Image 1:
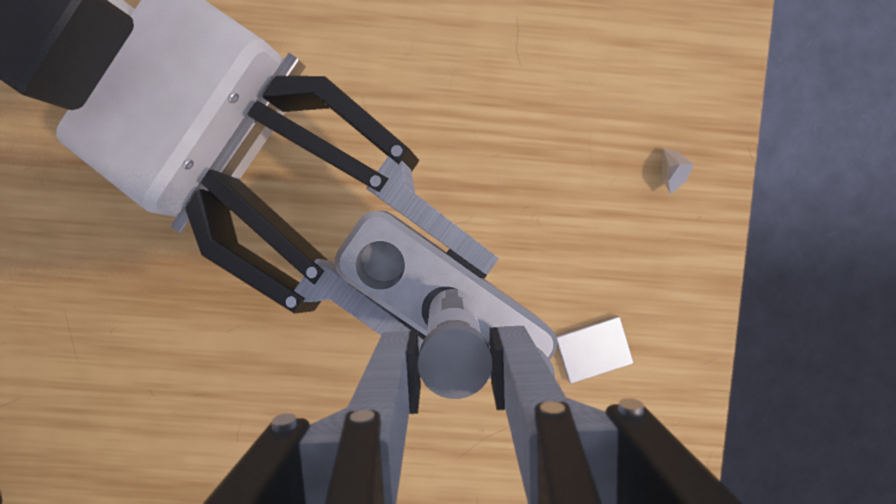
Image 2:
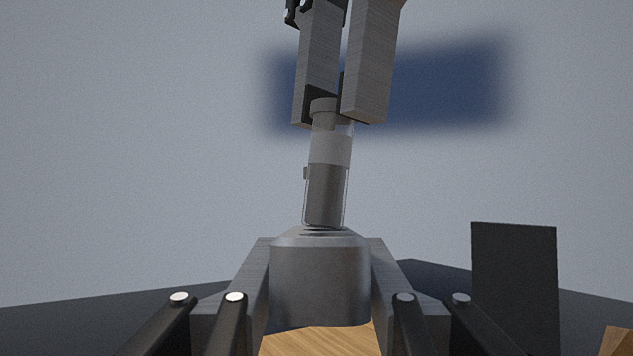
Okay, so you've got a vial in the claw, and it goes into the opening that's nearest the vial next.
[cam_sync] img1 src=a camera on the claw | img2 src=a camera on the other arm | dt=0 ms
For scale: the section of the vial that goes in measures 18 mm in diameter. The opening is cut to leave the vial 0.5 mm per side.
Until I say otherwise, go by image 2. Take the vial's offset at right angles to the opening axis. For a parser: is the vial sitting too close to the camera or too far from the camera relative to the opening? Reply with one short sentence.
It is too far from the camera.
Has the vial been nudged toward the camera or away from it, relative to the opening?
Away from it
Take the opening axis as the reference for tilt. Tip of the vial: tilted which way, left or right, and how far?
6° to the left
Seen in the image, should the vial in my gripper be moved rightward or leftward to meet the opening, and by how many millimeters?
Rightward, 2 mm
